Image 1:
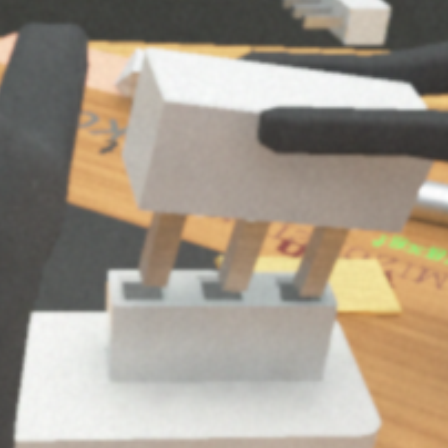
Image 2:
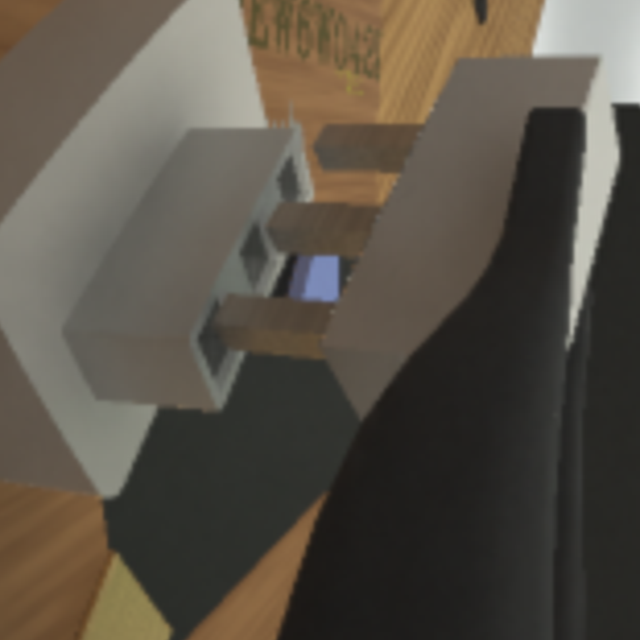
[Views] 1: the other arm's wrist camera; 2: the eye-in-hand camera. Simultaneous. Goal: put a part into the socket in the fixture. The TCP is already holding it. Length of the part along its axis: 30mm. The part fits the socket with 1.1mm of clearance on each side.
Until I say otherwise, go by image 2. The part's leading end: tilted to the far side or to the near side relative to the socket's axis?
far side
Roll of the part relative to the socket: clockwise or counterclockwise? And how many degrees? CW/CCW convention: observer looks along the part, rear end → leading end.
6 degrees counterclockwise
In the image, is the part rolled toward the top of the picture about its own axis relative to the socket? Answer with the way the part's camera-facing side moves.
no
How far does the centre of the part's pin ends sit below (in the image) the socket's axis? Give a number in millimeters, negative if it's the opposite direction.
-2.9
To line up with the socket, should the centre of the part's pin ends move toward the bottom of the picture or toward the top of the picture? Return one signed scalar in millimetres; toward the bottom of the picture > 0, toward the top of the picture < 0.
2.9
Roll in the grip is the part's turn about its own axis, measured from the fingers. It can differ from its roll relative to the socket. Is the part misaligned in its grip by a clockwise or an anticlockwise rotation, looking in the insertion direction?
Anticlockwise
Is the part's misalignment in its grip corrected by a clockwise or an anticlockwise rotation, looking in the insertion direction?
Clockwise
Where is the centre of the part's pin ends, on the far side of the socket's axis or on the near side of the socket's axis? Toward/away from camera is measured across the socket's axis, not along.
near side
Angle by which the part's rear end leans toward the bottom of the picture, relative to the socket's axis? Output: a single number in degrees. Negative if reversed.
1
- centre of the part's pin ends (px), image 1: (231, 283)
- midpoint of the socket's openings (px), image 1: (222, 287)
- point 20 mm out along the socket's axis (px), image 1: (236, 163)
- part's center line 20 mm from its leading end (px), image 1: (272, 163)
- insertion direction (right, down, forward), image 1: [-0.06, 0.79, 0.61]
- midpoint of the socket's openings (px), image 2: (259, 256)
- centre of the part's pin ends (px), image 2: (278, 227)
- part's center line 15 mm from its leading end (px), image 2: (414, 232)
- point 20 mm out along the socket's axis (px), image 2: (447, 260)
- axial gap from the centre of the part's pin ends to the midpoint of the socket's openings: 3.3 mm
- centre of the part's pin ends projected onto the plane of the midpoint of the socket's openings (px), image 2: (248, 227)
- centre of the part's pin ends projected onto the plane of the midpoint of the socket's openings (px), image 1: (229, 302)
